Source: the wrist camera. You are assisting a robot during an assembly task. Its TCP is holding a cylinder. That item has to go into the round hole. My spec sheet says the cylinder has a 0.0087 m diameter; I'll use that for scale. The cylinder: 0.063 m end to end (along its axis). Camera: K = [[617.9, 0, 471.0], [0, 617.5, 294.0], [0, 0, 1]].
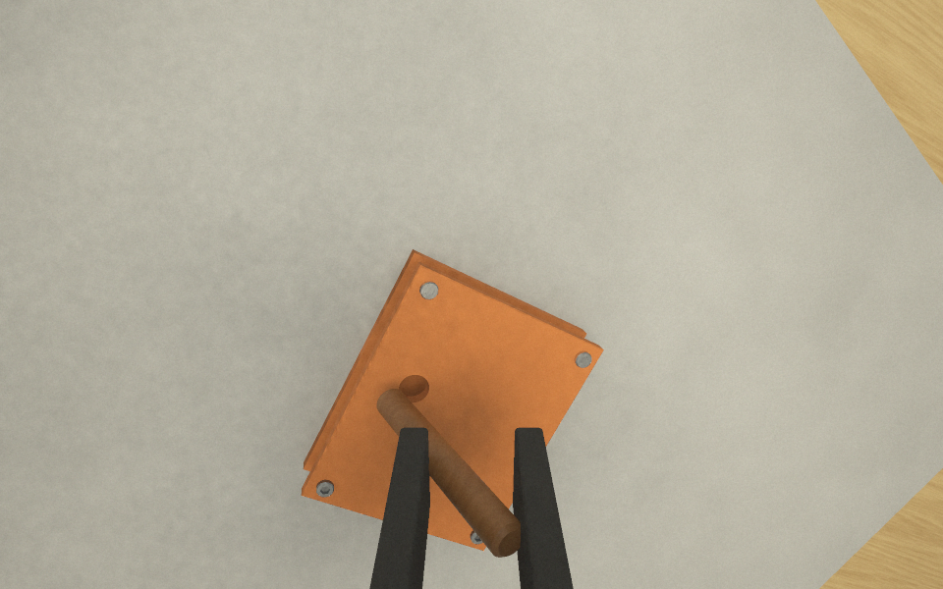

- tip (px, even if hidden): (389, 400)
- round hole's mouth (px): (414, 388)
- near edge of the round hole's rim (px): (411, 375)
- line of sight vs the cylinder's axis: 38 degrees
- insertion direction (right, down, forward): [-0.21, -0.31, 0.93]
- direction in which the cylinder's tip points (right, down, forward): [-0.51, -0.34, 0.79]
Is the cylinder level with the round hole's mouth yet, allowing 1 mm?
no
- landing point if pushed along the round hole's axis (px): (386, 387)
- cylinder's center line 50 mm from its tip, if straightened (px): (408, 509)
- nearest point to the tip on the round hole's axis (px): (417, 401)
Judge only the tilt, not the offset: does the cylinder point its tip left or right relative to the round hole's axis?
left
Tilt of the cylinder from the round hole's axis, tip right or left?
left
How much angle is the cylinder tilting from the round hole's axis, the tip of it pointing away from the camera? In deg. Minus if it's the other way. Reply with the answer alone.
-7
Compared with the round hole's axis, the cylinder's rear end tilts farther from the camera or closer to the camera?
farther
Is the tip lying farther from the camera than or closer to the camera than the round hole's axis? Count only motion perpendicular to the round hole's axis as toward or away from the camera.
closer
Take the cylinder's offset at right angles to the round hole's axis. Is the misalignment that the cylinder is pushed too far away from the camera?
No
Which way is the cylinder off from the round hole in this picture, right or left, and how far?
Left, 7.9 mm
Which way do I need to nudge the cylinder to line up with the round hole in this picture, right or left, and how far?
Right, 7.9 mm
